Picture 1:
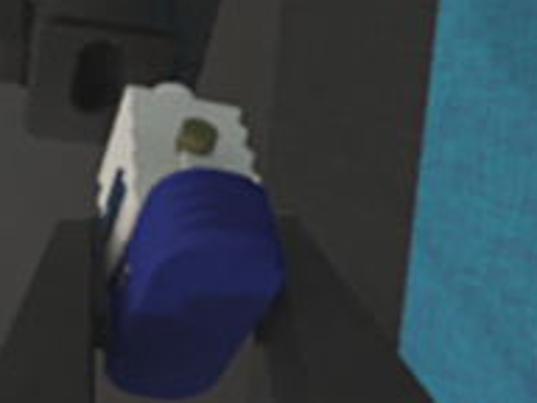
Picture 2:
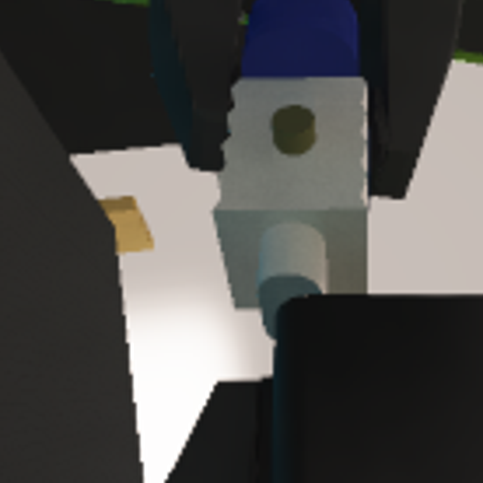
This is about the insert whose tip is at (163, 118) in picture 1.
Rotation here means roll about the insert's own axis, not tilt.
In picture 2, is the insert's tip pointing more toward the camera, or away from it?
Toward

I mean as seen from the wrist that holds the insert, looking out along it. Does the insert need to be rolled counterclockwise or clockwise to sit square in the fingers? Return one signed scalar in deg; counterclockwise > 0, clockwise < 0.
+14
